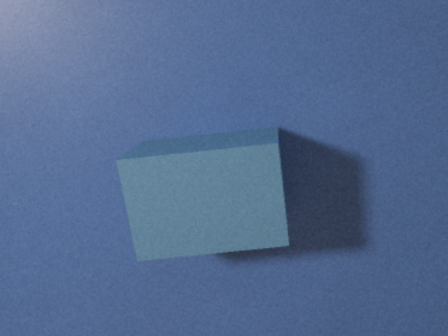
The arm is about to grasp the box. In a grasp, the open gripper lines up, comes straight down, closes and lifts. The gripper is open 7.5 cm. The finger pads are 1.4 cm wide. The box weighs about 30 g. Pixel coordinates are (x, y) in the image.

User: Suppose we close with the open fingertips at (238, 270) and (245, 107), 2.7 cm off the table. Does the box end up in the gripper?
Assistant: Yes.
